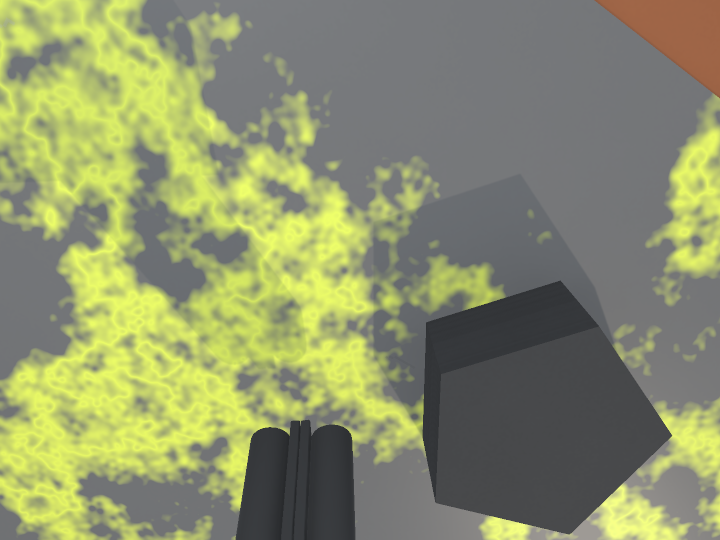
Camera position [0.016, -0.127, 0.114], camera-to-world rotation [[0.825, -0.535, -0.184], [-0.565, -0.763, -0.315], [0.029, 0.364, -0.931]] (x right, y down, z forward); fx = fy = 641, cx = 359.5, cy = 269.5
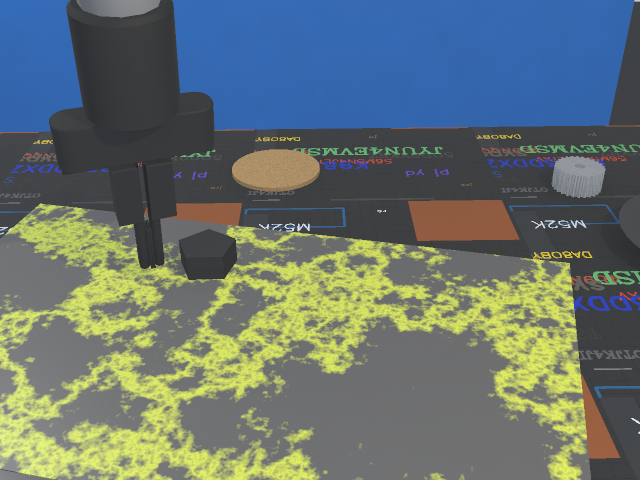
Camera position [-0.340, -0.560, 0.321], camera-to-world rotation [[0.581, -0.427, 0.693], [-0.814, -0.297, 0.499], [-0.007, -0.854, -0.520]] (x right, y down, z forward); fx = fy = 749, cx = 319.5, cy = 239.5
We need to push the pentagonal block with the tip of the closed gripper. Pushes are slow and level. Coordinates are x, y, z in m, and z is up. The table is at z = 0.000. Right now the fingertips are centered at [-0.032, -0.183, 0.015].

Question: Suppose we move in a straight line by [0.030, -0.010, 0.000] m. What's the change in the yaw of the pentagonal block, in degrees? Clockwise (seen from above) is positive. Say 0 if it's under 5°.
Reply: 6
